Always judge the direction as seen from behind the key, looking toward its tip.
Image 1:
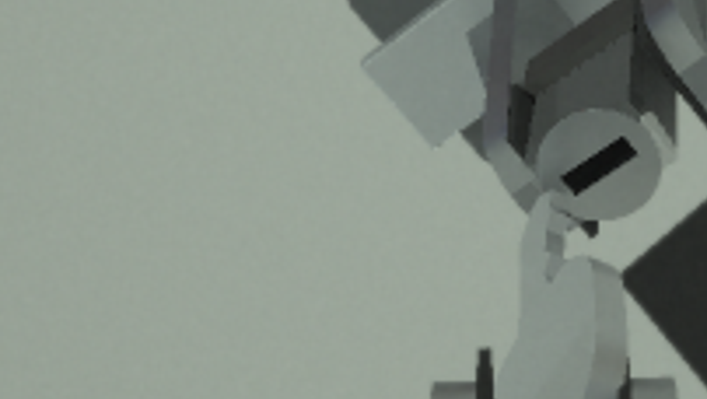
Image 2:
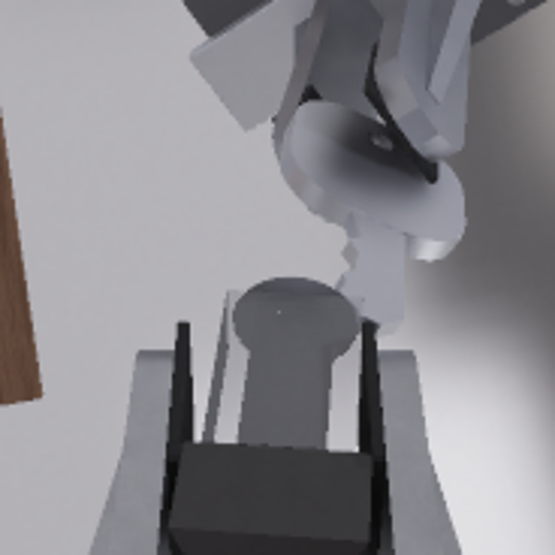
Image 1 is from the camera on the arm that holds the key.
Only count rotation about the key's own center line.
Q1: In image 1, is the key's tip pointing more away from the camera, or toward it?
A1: away
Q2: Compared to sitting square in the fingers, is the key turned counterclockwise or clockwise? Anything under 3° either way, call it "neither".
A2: clockwise
